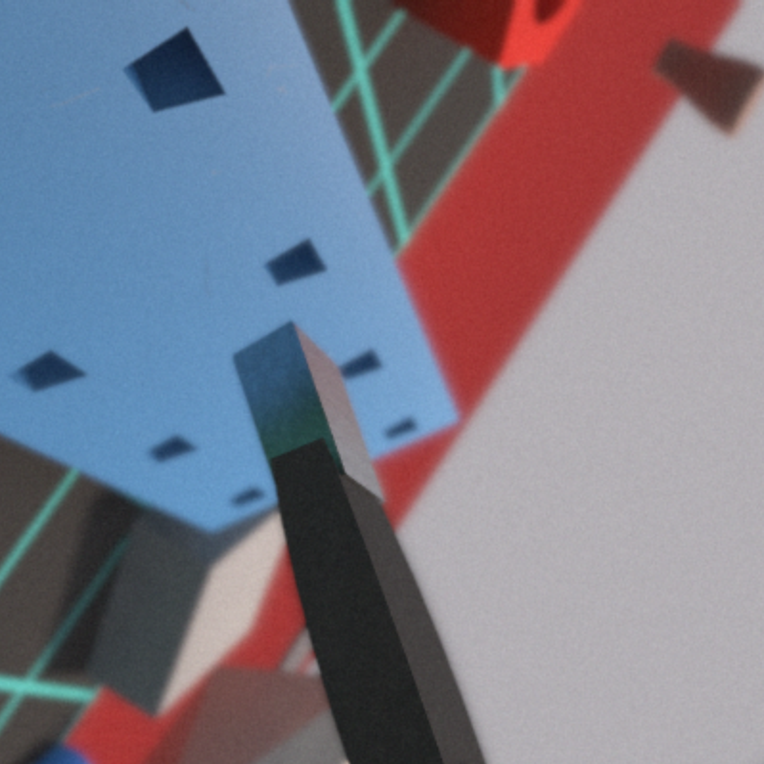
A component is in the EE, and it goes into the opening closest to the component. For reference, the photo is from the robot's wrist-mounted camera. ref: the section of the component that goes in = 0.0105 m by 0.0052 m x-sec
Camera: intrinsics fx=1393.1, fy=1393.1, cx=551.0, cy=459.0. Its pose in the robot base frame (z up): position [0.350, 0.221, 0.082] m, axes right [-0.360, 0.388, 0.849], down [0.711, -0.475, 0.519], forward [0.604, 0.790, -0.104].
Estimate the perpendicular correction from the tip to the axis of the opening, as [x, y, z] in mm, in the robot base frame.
[-2.7, -1.5, 0.6]
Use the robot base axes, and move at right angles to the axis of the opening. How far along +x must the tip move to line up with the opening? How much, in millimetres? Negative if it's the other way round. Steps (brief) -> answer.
Move right ≈ 0.7 mm, along [-0.52, 0.65, 0.55]
Move to the far side ≈ -3.1 mm, along [0.76, 0.65, -0.05]
x: 0.7 × -0.52 + -3.1 × 0.76 = -2.7 mm
Final answer: -2.7
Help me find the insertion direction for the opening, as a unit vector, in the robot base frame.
[-0.39, 0.39, -0.83]
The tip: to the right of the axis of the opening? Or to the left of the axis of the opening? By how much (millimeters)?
0.7 mm left
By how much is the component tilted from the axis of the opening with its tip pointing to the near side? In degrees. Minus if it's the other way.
-5
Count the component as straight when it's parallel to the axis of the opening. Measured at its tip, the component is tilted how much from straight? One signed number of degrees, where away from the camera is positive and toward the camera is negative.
+5°
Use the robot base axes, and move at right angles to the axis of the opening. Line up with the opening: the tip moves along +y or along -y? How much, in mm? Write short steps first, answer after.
Move right ≈ 0.7 mm, along [-0.52, 0.65, 0.55]
Move to the far side ≈ -3.1 mm, along [0.76, 0.65, -0.05]
y: 0.7 × 0.65 + -3.1 × 0.65 = -1.6 mm
Final answer: 1.6 mm -y
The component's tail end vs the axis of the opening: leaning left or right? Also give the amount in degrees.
4° left
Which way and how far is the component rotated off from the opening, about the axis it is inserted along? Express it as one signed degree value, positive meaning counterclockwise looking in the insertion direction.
+5°
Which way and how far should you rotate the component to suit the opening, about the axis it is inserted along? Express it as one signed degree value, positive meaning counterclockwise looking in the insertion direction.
-5°
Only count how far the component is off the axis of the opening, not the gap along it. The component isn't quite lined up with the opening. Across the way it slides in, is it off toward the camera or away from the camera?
away
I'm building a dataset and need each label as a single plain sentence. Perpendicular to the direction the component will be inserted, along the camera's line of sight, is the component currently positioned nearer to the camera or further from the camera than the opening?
It is positioned further from the camera.
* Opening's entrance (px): [173, 76]
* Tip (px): [281, 354]
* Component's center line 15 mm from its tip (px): [348, 548]
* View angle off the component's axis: 68°
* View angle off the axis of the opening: 61°
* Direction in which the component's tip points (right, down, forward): [-0.35, -0.90, 0.25]
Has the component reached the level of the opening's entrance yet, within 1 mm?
No
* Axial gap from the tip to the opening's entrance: 21.2 mm
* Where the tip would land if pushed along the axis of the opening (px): [172, 100]
